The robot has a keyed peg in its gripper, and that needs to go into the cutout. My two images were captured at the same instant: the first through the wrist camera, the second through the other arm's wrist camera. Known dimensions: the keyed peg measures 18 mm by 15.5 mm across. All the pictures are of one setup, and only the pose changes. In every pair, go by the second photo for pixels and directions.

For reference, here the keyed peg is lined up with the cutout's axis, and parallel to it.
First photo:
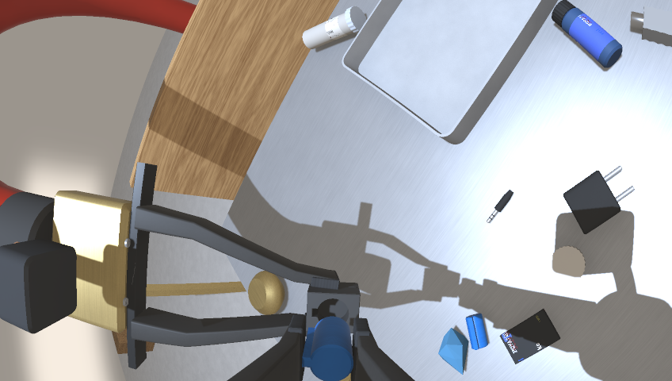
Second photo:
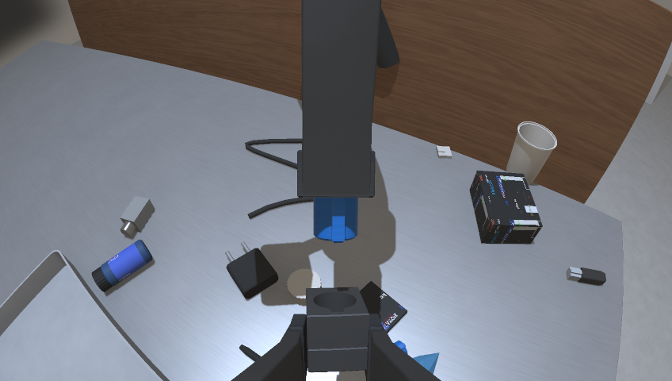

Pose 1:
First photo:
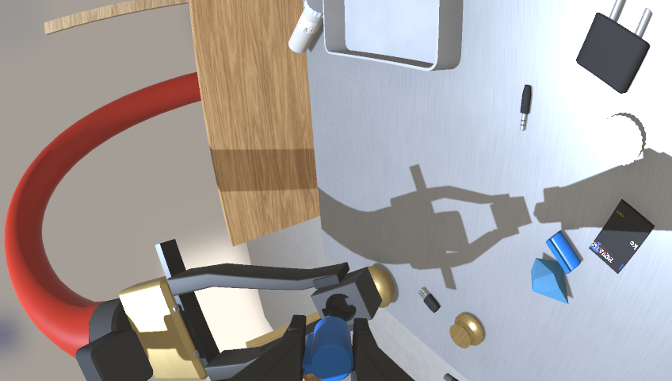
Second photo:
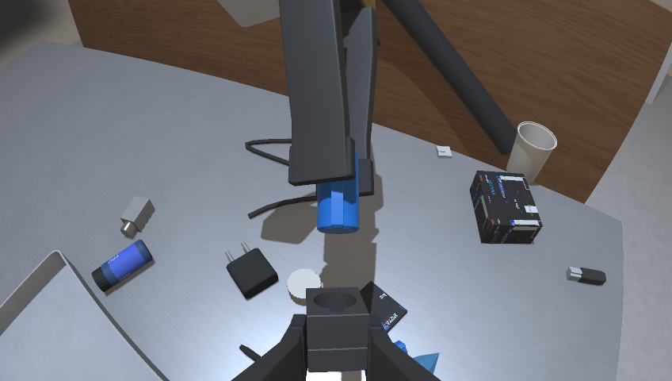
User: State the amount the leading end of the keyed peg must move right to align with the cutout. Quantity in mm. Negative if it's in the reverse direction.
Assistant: -1.0
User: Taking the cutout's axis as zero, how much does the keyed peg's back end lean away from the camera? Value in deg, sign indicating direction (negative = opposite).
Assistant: 21
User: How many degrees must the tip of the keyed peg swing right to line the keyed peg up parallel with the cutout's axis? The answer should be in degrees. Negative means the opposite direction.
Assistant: -1
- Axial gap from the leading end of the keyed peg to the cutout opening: 25.0 mm

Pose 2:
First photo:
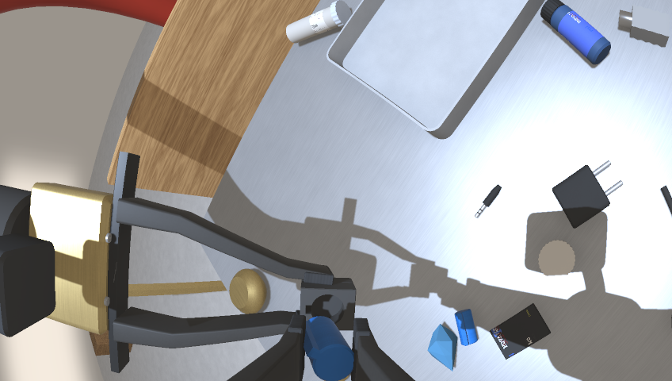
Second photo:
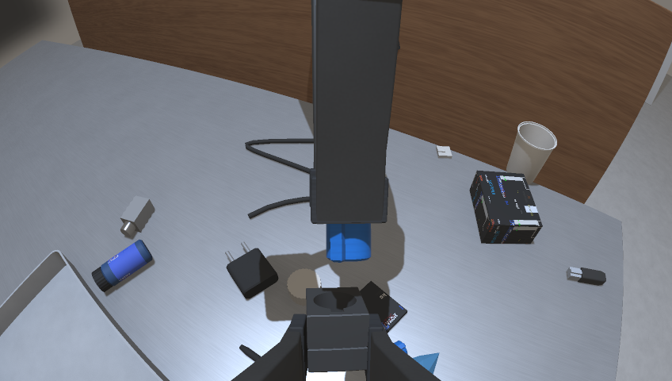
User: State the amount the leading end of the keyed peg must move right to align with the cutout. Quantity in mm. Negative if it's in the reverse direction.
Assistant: -4.7
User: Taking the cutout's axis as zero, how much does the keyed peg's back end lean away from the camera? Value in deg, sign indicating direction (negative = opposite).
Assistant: 9
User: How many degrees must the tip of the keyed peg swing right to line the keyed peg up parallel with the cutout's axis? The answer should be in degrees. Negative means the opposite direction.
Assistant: -1
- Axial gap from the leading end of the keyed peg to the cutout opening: 17.1 mm
